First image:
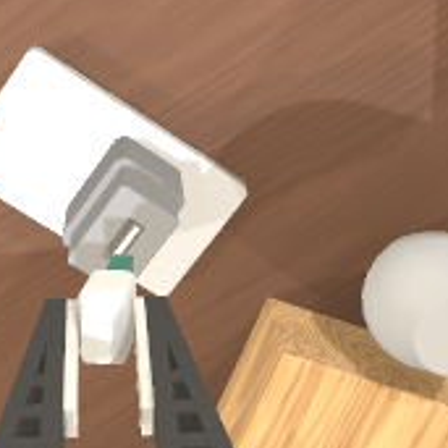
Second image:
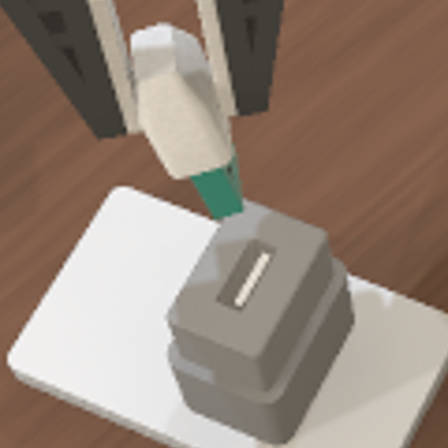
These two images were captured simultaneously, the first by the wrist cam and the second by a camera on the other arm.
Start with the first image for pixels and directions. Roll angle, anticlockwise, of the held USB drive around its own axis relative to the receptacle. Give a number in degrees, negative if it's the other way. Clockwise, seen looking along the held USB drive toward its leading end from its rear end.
36
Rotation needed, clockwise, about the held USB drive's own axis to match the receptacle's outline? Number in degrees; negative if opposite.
36
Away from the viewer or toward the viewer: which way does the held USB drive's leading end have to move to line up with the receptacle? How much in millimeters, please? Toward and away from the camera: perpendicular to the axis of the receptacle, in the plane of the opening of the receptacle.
Away, 1.9 mm
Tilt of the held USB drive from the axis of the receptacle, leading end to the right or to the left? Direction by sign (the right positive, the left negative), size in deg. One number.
9
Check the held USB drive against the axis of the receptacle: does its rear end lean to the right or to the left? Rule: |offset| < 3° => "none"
Left
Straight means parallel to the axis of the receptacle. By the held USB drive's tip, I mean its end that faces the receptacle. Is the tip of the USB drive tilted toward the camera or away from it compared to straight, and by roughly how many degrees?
Away from the camera, 6°
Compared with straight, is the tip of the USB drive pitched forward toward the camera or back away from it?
The tip is pitched back away from the camera.
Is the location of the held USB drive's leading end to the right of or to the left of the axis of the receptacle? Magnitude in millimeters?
Right, 0.3 mm
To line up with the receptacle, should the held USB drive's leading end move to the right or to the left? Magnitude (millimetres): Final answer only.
Left, 0.3 mm
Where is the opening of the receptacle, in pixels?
(122,242)
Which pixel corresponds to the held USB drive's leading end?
(123,281)
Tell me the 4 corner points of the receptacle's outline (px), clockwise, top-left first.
(129,216), (146,227), (116,266), (99,256)
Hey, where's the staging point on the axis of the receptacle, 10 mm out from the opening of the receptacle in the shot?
(122,261)
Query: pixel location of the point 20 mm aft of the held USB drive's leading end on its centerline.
(106,319)
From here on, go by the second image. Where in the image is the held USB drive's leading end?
(225,184)
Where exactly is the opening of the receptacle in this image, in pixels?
(246,274)
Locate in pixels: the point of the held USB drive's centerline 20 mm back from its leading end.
(178,99)
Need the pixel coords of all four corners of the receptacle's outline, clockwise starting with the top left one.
(251,237), (278,247), (241,312), (214,301)
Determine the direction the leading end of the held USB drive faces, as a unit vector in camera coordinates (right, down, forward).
[0.23, 0.55, 0.80]
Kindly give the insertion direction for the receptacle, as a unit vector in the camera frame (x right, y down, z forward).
[0.05, 0.50, 0.87]
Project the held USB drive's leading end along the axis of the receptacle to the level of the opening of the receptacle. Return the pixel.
(247,263)
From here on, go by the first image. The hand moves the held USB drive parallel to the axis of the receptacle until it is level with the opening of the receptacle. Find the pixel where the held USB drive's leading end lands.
(124,234)
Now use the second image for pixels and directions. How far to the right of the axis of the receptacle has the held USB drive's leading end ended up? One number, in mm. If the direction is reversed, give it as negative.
0.5
